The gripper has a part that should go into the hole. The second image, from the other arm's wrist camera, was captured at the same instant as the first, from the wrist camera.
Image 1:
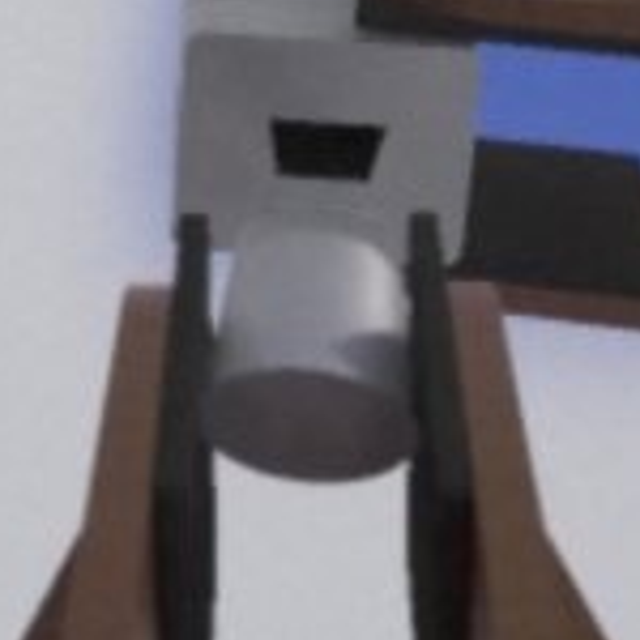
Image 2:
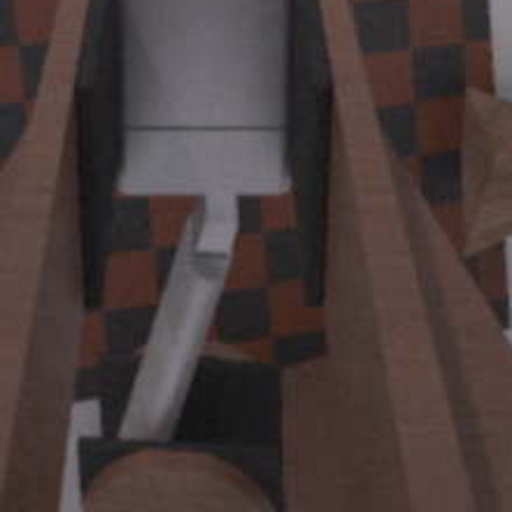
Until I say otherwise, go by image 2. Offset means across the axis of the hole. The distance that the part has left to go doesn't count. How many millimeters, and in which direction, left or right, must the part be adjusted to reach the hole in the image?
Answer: 1.9 mm, left

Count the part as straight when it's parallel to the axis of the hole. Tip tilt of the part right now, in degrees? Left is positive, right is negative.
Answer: -15°

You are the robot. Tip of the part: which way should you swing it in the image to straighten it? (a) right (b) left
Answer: b

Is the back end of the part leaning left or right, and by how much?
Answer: Left, 15°

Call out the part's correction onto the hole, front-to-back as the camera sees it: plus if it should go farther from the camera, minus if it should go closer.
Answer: -0.7 mm

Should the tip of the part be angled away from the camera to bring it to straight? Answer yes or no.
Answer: yes
